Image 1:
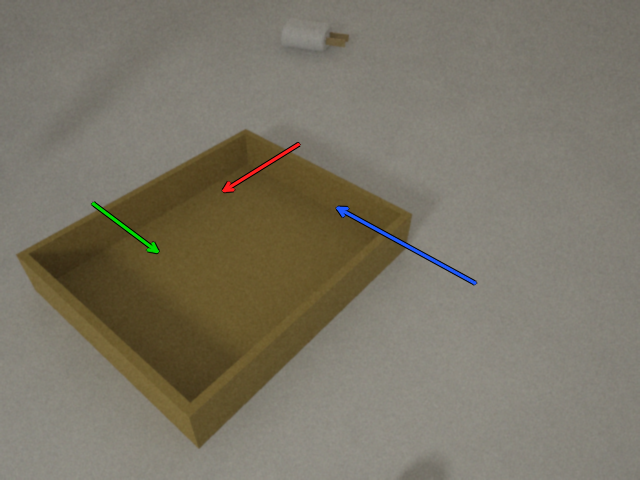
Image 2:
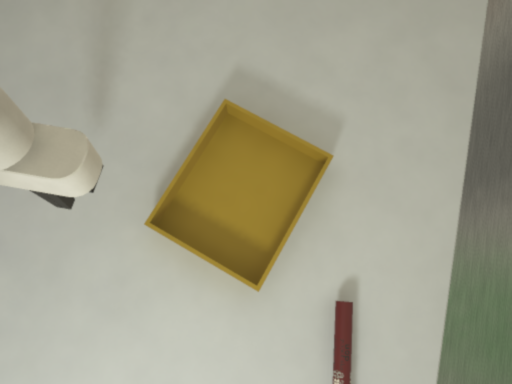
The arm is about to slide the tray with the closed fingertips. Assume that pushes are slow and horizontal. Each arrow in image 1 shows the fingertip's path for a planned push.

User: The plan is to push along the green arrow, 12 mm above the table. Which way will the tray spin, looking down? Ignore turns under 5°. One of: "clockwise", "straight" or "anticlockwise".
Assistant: anticlockwise
